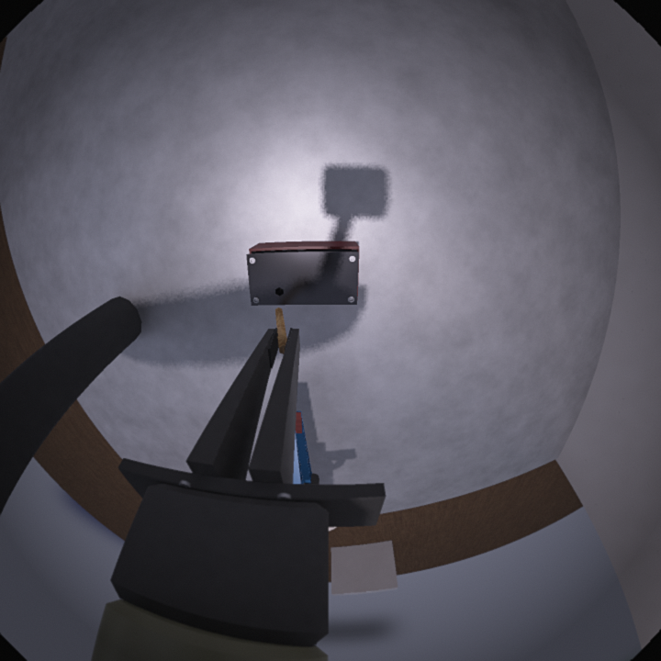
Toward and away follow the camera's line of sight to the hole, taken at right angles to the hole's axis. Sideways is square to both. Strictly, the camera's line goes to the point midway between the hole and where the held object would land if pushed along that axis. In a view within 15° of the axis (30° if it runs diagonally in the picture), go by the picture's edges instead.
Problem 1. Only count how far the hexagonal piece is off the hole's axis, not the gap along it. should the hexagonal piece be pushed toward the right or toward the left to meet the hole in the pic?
toward the left
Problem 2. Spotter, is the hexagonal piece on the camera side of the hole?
No
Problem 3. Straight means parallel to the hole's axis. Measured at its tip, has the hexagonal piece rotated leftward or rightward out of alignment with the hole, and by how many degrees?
Leftward, 10°
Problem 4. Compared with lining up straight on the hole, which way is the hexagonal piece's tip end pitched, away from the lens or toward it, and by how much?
Away from the lens, 7°
